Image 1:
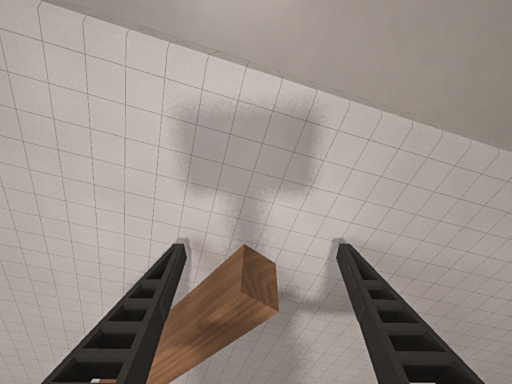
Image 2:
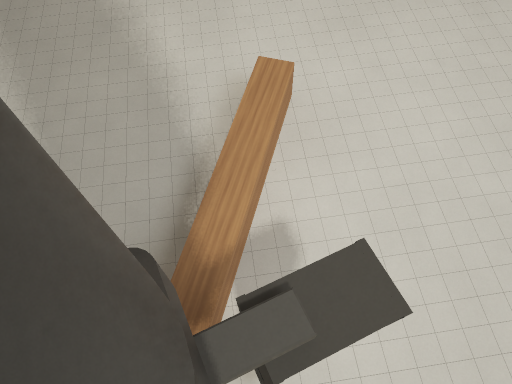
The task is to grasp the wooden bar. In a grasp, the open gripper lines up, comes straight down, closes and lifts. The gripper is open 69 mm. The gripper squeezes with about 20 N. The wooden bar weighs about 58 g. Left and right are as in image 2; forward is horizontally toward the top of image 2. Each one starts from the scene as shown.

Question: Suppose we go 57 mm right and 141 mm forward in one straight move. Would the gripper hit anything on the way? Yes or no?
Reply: Yes

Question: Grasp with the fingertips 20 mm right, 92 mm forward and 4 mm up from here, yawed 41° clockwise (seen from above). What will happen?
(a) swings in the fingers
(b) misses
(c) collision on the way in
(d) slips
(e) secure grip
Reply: e

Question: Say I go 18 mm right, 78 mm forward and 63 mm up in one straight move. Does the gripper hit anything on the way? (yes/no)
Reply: no

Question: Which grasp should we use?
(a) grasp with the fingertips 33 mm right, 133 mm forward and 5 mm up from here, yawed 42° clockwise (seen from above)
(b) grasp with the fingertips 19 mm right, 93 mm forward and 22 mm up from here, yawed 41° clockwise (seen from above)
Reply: (a)

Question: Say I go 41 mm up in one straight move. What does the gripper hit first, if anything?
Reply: Nothing

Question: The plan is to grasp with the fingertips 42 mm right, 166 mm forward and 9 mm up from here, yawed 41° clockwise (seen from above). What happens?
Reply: It's held firmly, and lifts cleanly.
